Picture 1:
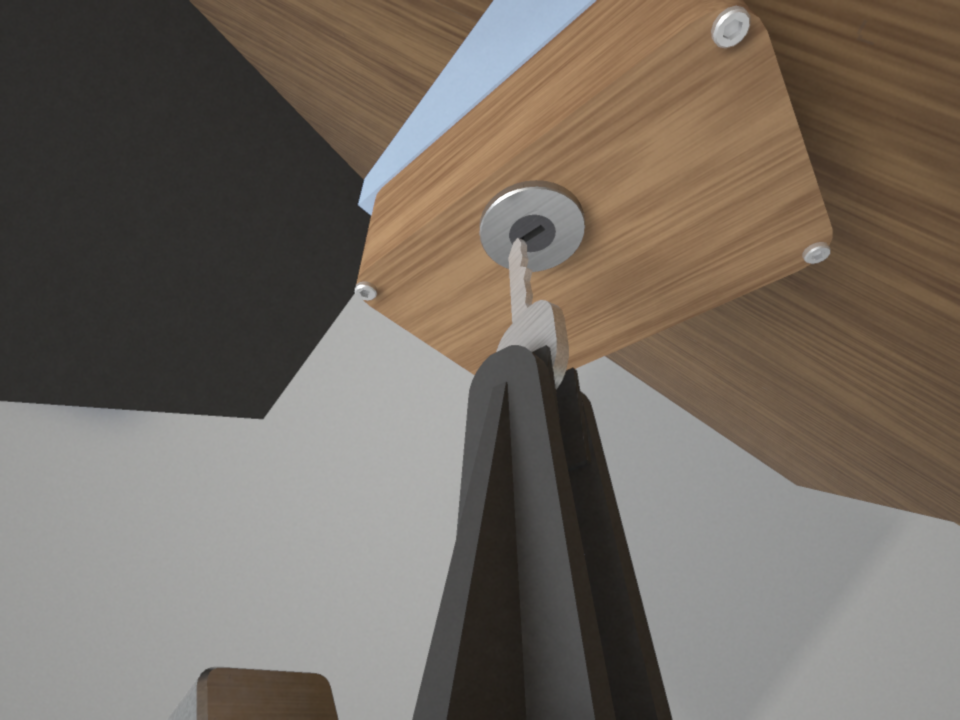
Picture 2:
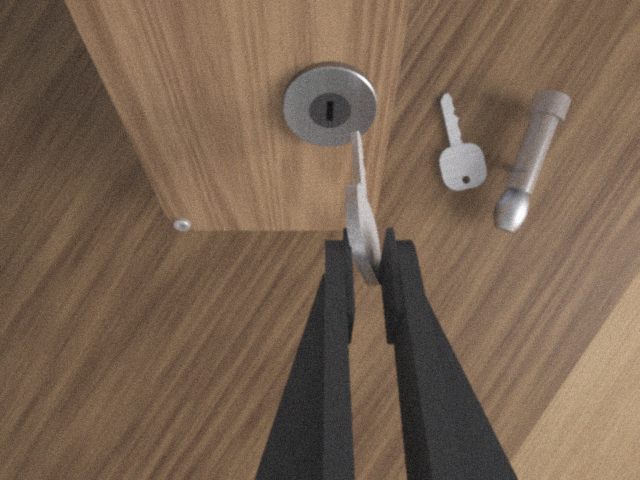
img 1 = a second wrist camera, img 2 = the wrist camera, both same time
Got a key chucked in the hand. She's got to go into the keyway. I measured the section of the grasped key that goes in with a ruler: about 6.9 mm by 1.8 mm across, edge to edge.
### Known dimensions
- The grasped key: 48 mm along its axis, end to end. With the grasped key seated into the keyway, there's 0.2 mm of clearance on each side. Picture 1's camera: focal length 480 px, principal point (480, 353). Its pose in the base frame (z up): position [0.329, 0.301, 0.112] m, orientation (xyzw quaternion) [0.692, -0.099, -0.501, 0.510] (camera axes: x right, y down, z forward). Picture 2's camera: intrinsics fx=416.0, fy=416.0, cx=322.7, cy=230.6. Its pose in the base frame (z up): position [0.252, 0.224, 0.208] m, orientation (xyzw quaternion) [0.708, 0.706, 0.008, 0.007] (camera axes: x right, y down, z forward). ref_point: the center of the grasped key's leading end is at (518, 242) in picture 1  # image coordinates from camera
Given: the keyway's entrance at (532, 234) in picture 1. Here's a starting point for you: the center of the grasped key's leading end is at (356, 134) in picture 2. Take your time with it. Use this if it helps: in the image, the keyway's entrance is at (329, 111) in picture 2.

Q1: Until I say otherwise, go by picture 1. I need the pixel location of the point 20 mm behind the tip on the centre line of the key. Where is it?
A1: (523, 299)
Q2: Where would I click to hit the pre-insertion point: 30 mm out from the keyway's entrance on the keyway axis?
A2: (541, 315)
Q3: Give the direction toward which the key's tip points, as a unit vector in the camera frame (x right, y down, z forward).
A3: [0.00, -0.79, 0.61]
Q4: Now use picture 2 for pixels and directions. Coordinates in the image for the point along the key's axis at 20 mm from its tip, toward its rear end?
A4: (360, 184)
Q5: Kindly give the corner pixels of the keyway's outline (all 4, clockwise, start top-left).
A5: (326, 100), (333, 100), (333, 120), (326, 120)
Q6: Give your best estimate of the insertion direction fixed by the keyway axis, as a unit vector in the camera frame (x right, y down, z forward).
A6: [0.00, -0.79, 0.61]
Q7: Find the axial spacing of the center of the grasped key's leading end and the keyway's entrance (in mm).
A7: 10.6
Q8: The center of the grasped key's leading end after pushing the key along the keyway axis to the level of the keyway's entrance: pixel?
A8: (354, 111)
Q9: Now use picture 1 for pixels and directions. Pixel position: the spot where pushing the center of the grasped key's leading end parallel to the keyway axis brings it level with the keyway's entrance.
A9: (516, 216)
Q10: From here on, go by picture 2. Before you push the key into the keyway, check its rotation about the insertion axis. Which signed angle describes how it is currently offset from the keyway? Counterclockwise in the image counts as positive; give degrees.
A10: +19°
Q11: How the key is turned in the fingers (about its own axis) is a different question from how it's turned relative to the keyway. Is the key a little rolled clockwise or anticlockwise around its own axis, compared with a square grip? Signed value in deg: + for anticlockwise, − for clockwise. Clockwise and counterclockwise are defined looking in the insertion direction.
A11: 19
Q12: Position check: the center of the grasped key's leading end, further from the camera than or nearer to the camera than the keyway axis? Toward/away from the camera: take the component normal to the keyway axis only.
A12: Further
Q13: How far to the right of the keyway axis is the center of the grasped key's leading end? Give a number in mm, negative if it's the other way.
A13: 7.6
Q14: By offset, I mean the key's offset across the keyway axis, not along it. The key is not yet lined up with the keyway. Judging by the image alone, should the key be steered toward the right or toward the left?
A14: Toward the left
